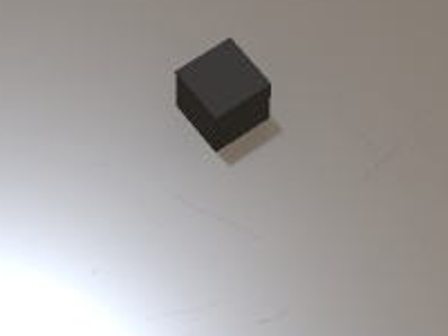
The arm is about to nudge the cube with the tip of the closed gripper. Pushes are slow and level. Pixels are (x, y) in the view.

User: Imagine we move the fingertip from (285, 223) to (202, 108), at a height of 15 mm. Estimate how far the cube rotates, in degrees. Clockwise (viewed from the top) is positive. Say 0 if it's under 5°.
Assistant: 43
